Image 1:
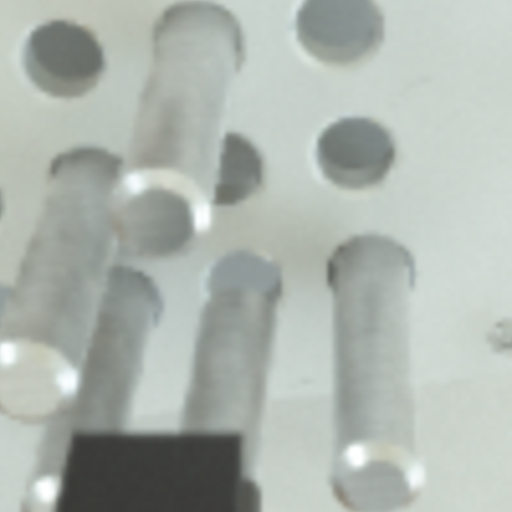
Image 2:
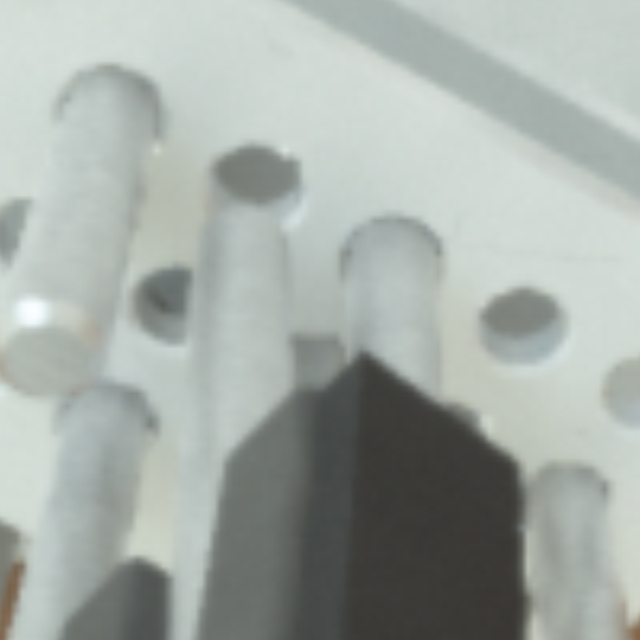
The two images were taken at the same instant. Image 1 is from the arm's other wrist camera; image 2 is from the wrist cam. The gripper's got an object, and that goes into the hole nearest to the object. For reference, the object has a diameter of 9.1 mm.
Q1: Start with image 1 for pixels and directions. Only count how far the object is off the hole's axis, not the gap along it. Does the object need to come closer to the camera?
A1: No.

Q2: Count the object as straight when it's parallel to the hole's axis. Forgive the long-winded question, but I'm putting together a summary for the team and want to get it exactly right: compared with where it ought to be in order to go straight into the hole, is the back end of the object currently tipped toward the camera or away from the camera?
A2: Away
